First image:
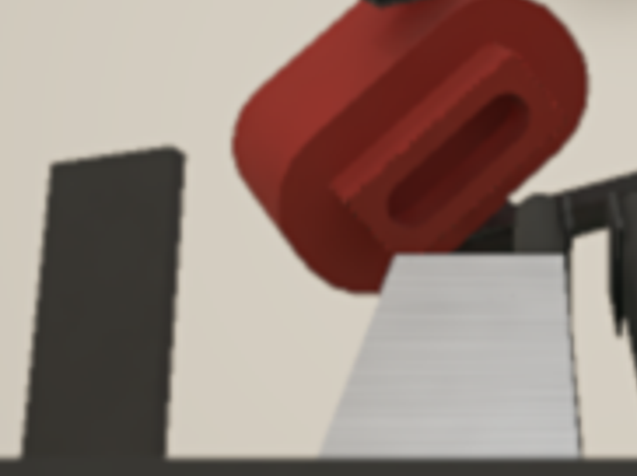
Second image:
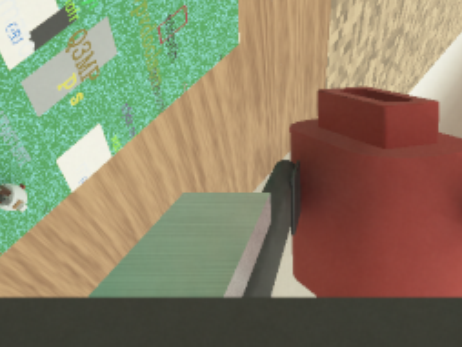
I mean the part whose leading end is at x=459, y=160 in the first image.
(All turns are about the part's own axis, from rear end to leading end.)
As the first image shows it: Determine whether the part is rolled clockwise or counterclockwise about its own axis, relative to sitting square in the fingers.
Counterclockwise

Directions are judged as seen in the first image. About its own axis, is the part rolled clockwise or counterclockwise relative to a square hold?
Counterclockwise

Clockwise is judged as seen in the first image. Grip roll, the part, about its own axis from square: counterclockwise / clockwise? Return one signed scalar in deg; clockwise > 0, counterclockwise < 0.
-29.0
